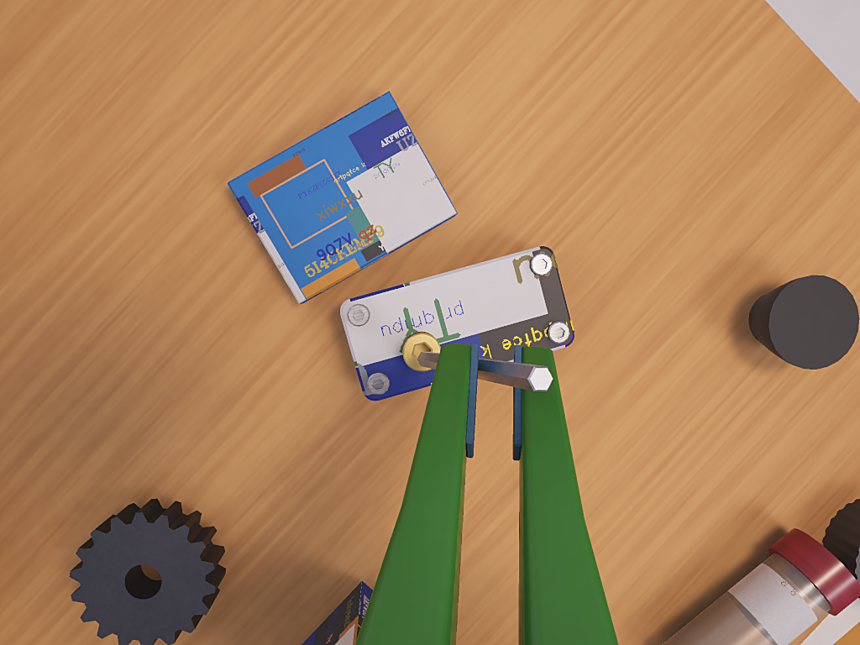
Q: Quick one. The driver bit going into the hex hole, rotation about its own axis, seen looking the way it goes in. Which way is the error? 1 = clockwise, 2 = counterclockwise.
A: 1
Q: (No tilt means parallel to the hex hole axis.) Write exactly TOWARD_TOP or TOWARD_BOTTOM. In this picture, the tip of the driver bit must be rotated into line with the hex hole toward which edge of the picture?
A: TOWARD_TOP
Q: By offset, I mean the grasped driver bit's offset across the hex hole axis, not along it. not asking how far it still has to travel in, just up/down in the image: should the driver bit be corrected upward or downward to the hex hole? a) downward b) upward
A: b
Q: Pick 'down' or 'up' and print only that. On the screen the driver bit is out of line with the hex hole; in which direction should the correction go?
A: up
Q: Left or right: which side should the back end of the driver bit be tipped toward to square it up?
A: Left
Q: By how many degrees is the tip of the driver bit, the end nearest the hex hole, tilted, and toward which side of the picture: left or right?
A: 12° to the left
